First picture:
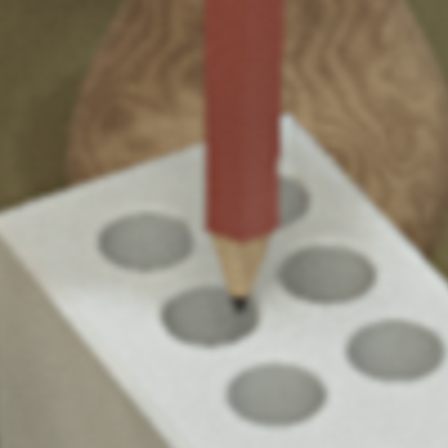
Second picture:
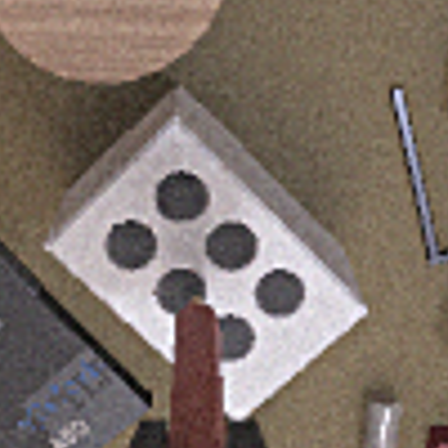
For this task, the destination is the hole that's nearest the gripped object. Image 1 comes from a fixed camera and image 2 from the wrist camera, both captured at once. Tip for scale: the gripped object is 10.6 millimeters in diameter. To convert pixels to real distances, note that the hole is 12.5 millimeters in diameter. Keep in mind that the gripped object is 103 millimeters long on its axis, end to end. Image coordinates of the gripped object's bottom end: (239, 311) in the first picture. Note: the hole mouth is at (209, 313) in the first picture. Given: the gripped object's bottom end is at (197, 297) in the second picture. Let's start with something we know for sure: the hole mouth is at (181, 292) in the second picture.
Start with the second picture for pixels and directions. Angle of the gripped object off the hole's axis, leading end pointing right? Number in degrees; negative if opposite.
0
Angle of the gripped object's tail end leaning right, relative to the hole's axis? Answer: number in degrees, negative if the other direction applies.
0
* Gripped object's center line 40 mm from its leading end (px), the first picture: (243, 53)
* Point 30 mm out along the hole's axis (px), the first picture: (211, 123)
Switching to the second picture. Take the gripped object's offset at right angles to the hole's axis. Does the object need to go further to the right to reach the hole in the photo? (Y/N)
N
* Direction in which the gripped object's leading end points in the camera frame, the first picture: [0.05, 0.70, 0.71]
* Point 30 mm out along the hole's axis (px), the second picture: (178, 343)
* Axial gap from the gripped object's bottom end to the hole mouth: 1.7 mm
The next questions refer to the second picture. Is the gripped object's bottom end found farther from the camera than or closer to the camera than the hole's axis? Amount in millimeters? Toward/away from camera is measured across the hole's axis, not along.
Farther, 0.6 mm
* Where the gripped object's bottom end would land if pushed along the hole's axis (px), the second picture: (197, 295)
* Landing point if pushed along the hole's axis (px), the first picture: (239, 322)
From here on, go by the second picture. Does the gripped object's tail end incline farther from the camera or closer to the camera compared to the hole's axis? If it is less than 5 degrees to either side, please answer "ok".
ok
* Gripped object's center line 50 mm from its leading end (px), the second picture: (197, 391)
